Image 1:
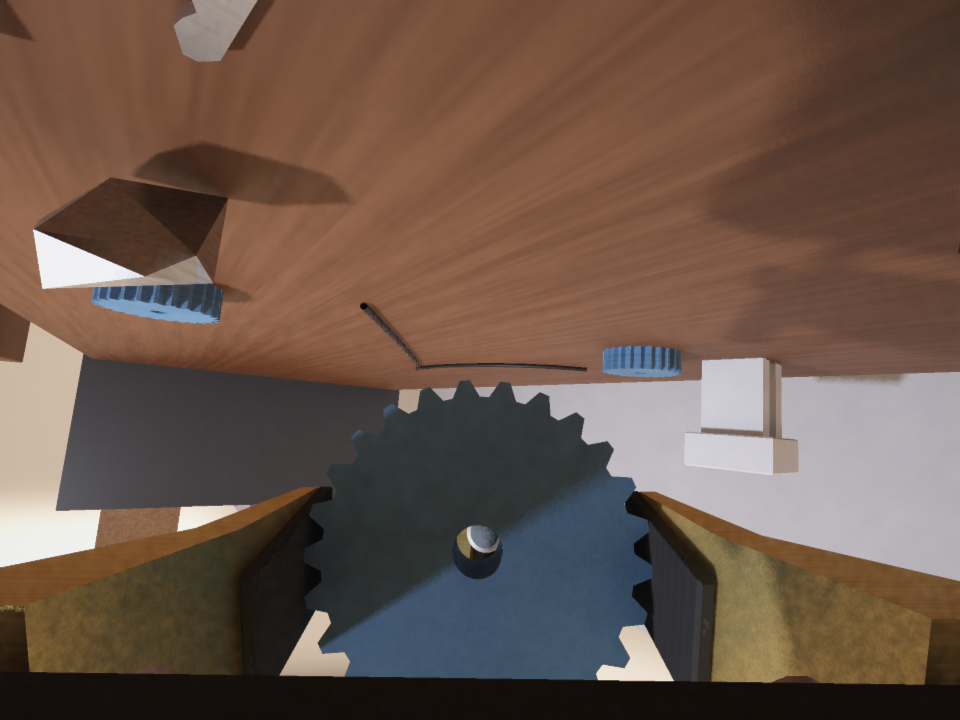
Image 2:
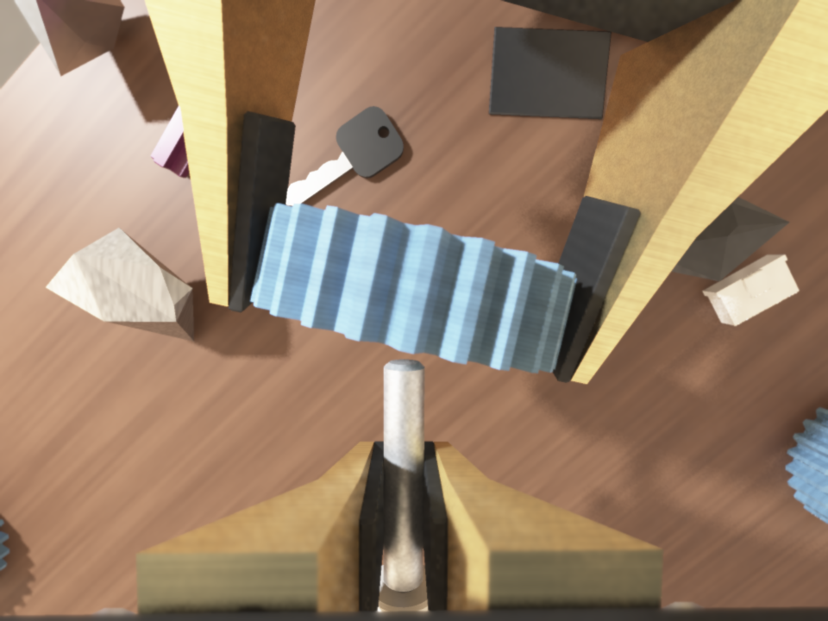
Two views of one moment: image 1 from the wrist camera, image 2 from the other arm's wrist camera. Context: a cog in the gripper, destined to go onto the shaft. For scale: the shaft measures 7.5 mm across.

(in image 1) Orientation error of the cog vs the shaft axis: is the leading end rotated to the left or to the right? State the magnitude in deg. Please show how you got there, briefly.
Leading end at (477, 537)
10 mm back along its center line: (477, 546)
If it were straight, that would be at (464, 546)
The difference has a component of 13.0 px to the right
At about 6.01 px/mm, that's 13.0 / 6.01 = 2.2 mm
Its rear end leans asin(2.2 / 10) = 13° that way, so its leading end points to the left
Answer: 13° left
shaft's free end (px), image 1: (484, 533)
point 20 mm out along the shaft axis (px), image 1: (458, 550)
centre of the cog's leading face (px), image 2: (404, 330)
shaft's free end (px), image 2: (404, 362)
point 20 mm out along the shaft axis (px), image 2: (405, 251)
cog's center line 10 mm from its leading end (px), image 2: (416, 276)
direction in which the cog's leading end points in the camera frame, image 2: [-0.22, 0.97, 0.04]
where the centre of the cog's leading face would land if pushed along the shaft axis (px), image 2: (404, 362)
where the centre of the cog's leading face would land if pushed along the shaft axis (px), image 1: (484, 533)
